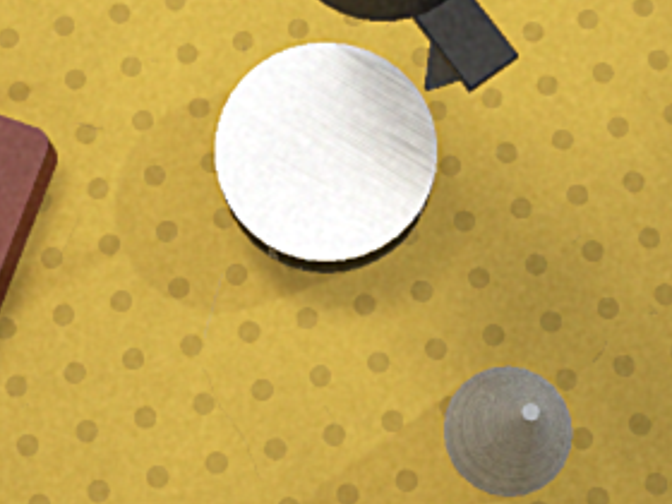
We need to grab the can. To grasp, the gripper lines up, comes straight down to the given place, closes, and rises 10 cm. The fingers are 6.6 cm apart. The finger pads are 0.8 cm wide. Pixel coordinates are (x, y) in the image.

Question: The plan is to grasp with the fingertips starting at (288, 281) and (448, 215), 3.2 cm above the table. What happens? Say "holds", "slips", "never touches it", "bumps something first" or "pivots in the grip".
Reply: slips
